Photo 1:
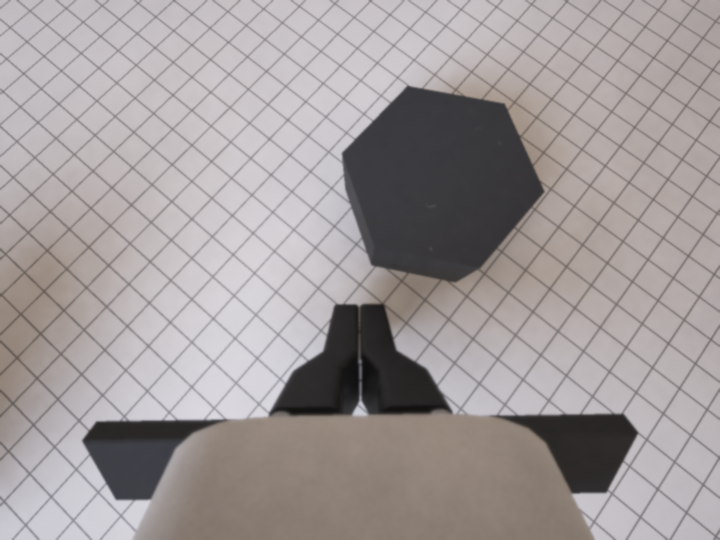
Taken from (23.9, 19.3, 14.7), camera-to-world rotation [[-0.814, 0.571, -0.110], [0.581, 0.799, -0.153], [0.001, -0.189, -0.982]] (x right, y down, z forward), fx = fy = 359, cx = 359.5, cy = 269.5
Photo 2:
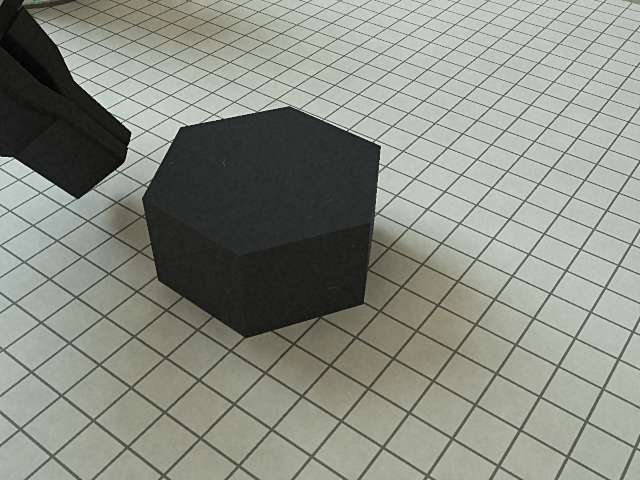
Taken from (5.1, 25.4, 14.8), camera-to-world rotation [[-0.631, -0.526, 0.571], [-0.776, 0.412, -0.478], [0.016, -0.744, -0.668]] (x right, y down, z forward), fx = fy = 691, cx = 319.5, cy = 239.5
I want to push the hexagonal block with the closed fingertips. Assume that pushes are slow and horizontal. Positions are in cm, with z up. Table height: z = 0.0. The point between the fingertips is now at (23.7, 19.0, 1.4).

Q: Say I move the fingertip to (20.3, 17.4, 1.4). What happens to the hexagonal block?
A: It slides along with almost no turn.

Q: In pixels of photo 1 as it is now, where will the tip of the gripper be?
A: (406, 242)
